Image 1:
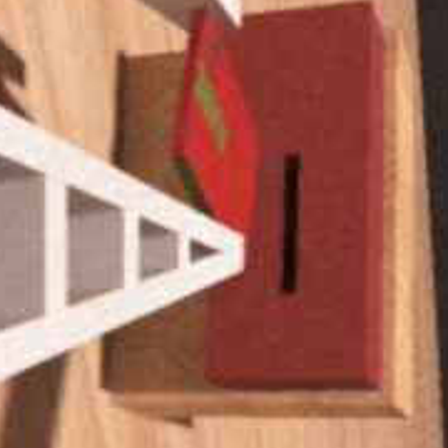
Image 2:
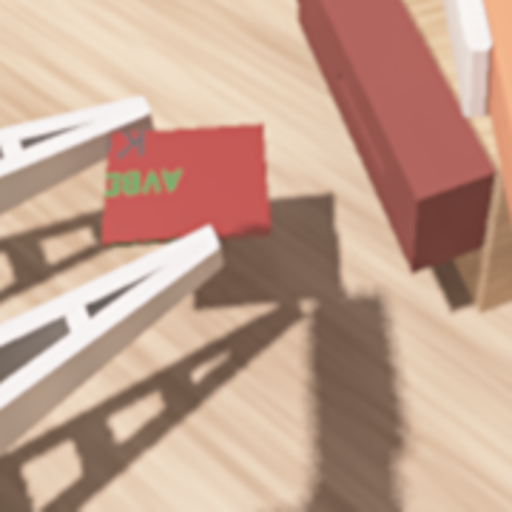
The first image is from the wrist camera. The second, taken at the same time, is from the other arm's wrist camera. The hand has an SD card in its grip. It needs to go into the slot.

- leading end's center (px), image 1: (245, 211)
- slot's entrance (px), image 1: (289, 223)
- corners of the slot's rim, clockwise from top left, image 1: (282, 154), (299, 153), (296, 294), (278, 294)
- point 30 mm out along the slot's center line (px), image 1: (239, 165)
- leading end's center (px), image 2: (267, 177)
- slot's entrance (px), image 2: (360, 122)
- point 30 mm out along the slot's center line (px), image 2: (220, 168)
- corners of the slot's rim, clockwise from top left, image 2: (338, 70), (384, 168), (384, 177), (338, 79)
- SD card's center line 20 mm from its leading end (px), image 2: (166, 184)
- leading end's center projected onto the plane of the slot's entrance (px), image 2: (368, 142)
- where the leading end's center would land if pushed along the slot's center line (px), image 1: (280, 248)

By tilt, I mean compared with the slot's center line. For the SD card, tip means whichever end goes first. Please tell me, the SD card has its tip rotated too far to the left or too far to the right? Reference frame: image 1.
Too far to the left.

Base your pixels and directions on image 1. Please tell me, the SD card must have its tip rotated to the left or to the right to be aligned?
To the right.

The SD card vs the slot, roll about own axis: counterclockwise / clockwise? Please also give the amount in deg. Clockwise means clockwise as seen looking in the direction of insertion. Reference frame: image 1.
0 deg

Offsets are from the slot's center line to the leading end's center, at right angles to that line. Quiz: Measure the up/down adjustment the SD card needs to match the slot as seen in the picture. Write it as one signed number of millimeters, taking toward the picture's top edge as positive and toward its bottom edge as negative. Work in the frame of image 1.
+4.3 mm

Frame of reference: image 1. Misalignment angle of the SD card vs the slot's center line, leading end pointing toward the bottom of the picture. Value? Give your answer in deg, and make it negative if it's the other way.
15

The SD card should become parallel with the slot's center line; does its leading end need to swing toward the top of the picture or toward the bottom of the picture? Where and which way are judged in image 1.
up
